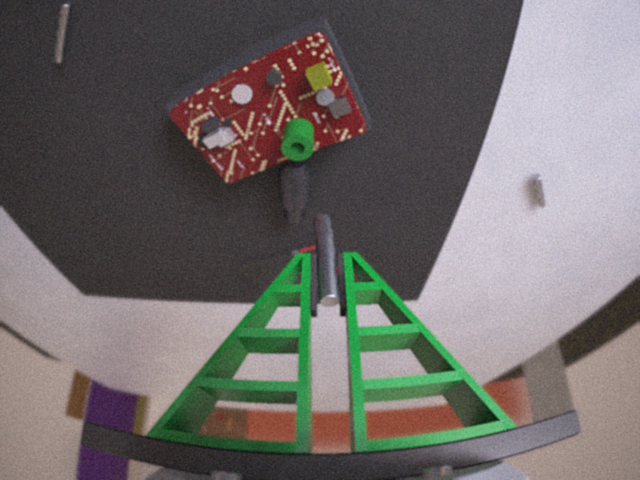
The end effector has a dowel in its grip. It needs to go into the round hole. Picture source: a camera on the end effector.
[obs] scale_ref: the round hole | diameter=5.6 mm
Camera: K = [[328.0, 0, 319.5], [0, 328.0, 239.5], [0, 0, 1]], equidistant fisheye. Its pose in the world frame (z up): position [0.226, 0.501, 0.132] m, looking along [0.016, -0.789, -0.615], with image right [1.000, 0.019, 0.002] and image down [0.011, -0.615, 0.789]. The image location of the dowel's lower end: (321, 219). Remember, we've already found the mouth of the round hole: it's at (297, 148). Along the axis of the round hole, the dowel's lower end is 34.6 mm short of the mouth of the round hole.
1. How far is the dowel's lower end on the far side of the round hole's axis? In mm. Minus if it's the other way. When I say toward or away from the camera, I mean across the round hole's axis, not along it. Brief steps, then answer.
Tip at (321, 219), round hole at (297, 148)
Gap along the axis ≈ 34.6 mm
Pushed straight in, it lands at (321, 151)
Its miss has a component of 2.4 px farther from the camera
Scale that way ≈ 2.11 px/mm
Offset = 2.4 / 2.11 = 1.1 mm
So: 1.1
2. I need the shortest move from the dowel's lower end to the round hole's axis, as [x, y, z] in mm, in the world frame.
[-9.0, 1.4, 0.0]
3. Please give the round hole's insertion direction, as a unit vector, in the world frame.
[0.00, 0.00, -1.00]
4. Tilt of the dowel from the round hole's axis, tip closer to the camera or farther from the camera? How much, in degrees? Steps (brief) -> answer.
If it were straight, the dowel would be seen about 49° from end-on
It's seen about 42° from end-on
Its back end leans 49 - 42 = 7° closer to the camera, so its tip points farther from the camera
So: farther, 7°
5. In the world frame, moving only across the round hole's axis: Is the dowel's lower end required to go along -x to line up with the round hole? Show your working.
Move right ≈ -9.0 mm, along [1.00, -0.03, 0.00]
Move farther from the camera ≈ -1.1 mm, along [-0.03, -1.00, 0.00]
x: -9.0 × 1.0 + -1.1 × -0.03 = -9.0 mm
So: yes
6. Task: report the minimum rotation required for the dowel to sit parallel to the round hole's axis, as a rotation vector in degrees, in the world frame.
[7, -3, 0]
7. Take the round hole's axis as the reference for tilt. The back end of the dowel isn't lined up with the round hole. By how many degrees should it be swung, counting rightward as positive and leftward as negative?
-3°
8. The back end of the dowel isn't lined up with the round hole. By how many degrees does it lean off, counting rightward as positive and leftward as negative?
+3°
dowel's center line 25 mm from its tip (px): (328, 286)
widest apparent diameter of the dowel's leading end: 17 px
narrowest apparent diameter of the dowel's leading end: 13 px
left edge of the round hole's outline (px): (289, 148)
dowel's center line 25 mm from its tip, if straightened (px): (322, 292)
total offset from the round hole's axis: 9.1 mm
